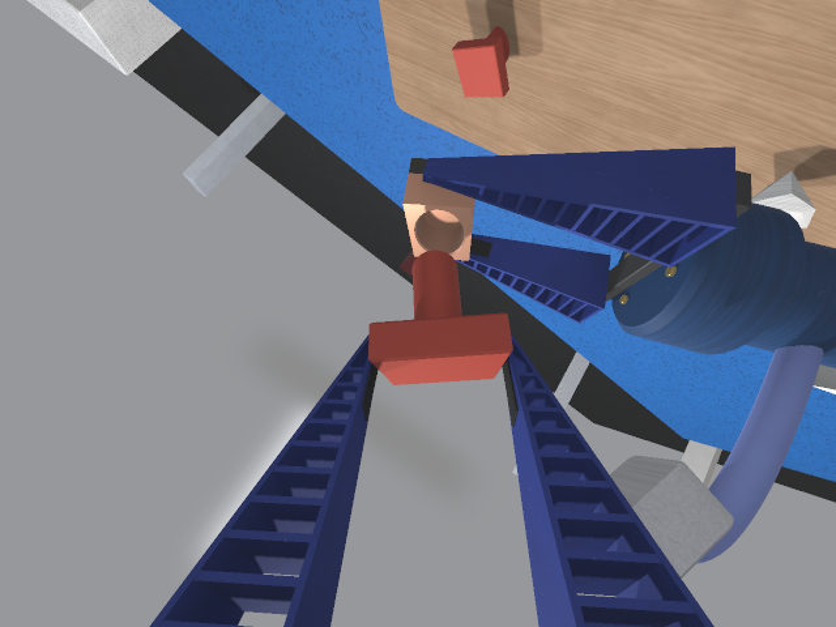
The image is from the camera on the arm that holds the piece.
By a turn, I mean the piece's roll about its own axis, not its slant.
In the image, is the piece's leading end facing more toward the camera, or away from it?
away

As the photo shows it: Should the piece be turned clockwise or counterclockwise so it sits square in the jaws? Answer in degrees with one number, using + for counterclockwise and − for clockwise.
-2
